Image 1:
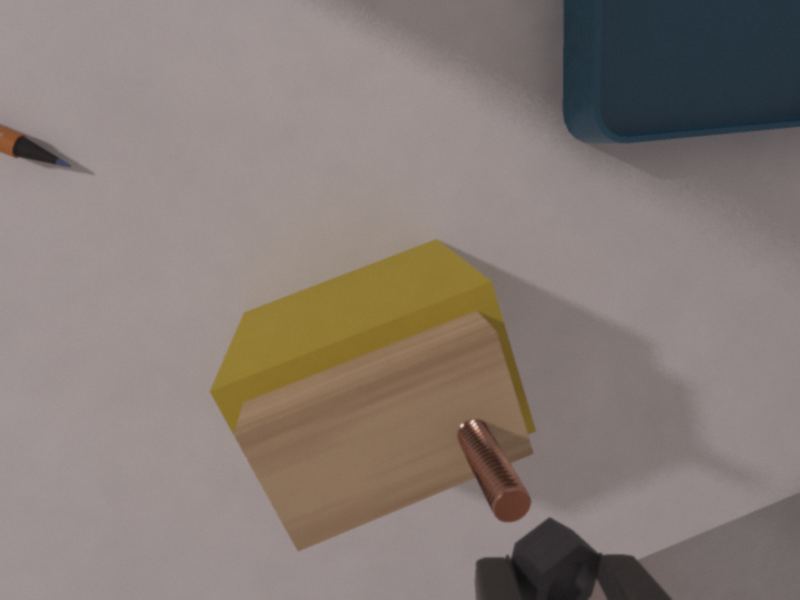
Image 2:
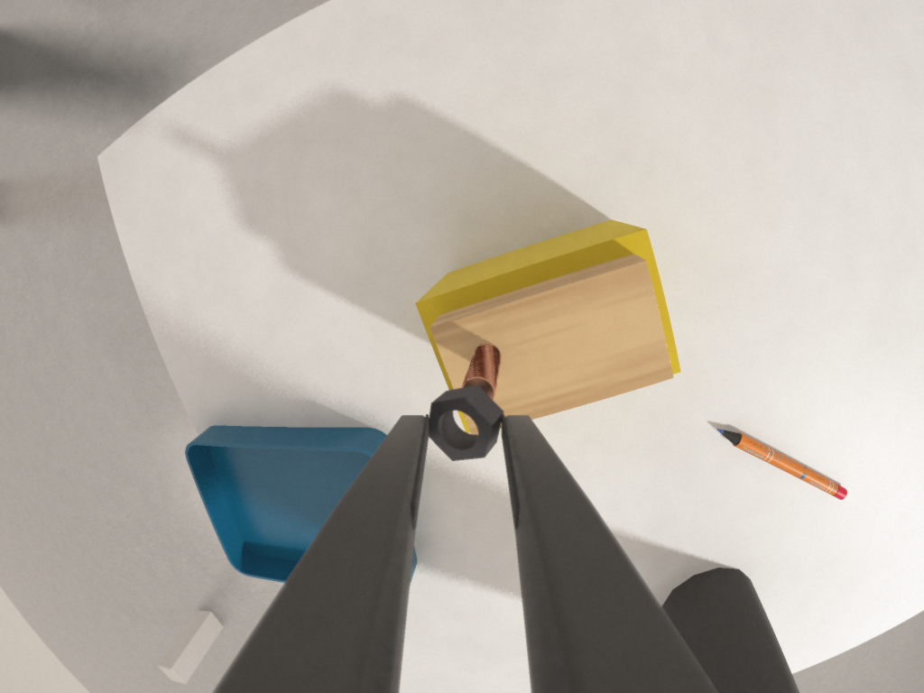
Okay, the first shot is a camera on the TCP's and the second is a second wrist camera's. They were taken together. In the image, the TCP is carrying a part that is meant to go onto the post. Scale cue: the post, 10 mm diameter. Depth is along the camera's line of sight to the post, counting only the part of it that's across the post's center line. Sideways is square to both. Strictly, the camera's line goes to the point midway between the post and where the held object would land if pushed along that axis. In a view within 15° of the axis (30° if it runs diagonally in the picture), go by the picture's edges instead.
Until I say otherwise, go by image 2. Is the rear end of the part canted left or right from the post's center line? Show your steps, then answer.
Leading end at (471, 416)
10 mm back along its center line: (455, 433)
If it were straight, that would be at (466, 434)
The difference has a component of 11.7 px left
At about 4.23 px/mm, that's 11.7 / 4.23 = 2.8 mm
Its rear end leans asin(2.8 / 10) = 16° that way, so its leading end points right
Final answer: left
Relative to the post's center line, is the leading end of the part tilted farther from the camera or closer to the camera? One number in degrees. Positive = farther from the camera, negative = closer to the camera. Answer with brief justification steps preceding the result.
Leading end at (471, 416)
10 mm back along its center line: (455, 433)
If it were straight, that would be at (466, 434)
The difference has a component of 2.4 px farther from the camera
At about 3.66 px/mm, that's 2.4 / 3.66 = 0.7 mm
Its rear end leans asin(0.7 / 10) = 4° that way, so its leading end points closer to the camera
Final answer: -4
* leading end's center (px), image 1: (538, 554)
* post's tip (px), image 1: (512, 506)
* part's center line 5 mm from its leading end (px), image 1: (555, 572)
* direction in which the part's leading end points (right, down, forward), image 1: [-0.45, -0.26, 0.85]
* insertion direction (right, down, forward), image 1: [-0.17, -0.29, 0.94]
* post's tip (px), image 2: (477, 392)
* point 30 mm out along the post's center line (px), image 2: (463, 445)
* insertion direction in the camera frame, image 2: [0.13, -0.31, 0.94]
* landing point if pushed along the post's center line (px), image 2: (478, 393)
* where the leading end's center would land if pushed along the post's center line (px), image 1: (512, 506)
